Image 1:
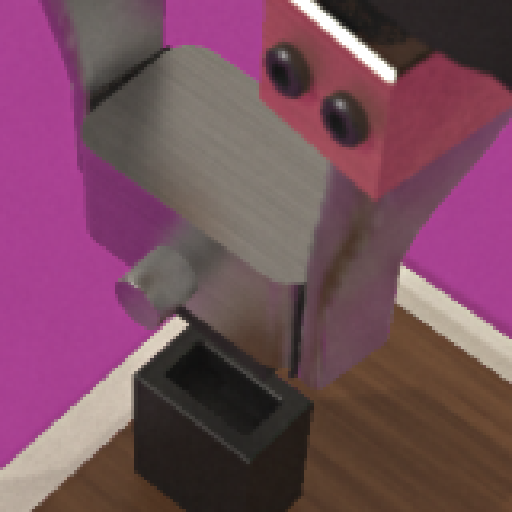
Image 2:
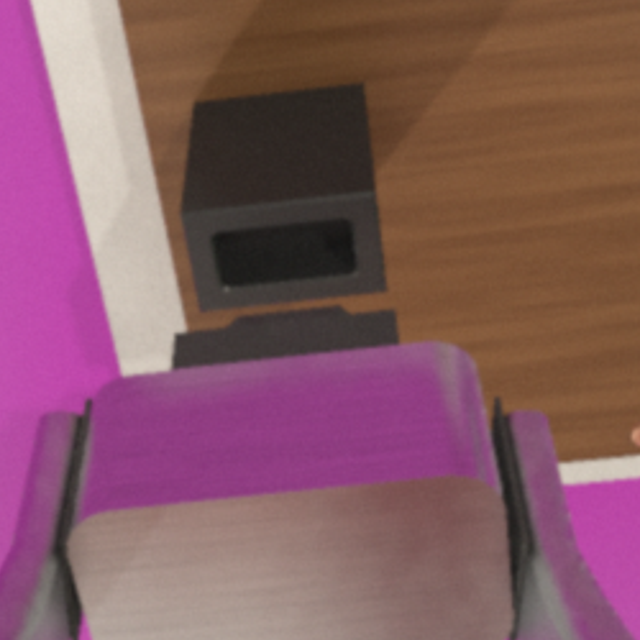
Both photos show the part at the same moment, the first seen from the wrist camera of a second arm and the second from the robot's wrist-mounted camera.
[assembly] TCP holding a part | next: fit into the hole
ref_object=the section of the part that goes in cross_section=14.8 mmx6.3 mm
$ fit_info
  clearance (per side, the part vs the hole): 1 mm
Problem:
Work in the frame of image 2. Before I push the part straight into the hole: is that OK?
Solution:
Yes. It's lined up and straight, so push it straight in.
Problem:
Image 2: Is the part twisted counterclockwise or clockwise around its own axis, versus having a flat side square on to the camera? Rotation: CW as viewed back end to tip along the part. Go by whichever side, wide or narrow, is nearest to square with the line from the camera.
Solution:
counterclockwise
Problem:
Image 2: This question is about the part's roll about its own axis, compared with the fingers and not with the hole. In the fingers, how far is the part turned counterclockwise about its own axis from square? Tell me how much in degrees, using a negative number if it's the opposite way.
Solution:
8
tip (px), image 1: x=227, y=335
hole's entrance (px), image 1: x=222, y=386
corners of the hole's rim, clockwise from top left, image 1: x=163, y=372, x=199, y=339, x=283, y=401, x=246, y=435
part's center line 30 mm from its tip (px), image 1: x=236, y=196
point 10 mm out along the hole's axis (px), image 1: x=224, y=347
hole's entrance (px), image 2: x=285, y=255
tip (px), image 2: x=291, y=327
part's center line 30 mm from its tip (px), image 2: x=294, y=529
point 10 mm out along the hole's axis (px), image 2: x=285, y=305
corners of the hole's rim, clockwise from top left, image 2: x=211, y=234, x=351, y=219, x=358, y=275, x=222, y=290
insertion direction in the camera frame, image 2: [-0.01, -0.48, 0.87]
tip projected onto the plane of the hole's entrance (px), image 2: x=290, y=256
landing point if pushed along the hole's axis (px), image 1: x=224, y=390
